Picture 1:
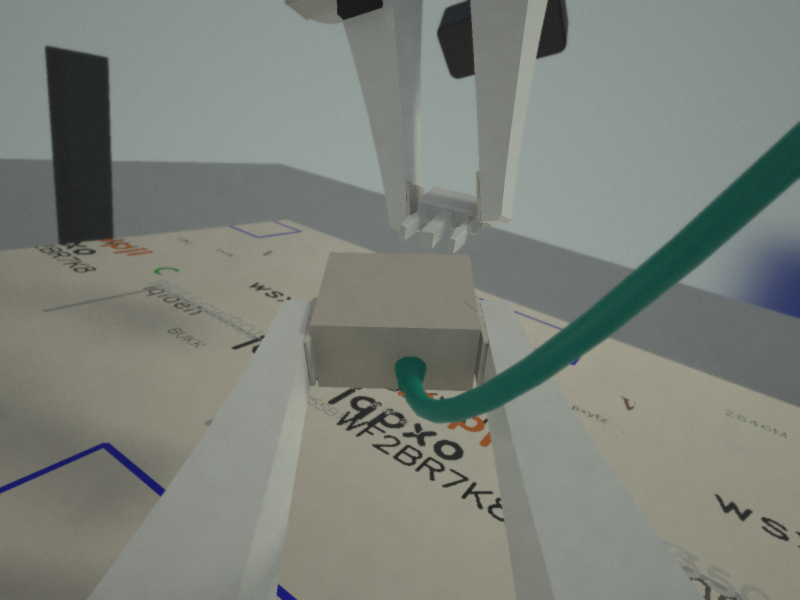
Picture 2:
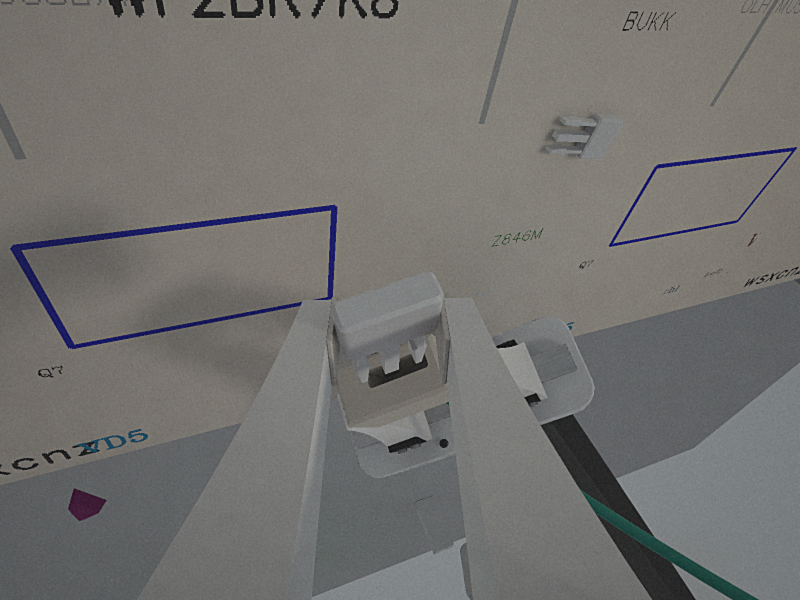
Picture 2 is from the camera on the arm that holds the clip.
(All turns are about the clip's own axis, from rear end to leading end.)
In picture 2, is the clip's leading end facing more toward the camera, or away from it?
Away
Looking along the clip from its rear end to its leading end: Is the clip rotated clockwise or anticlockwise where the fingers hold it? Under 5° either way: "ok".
Anticlockwise
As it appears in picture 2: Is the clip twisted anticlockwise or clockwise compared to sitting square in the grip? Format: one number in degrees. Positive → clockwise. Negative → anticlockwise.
-20
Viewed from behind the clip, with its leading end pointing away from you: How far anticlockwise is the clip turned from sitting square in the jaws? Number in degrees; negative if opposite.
20
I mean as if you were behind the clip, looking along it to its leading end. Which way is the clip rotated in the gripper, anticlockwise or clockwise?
Anticlockwise
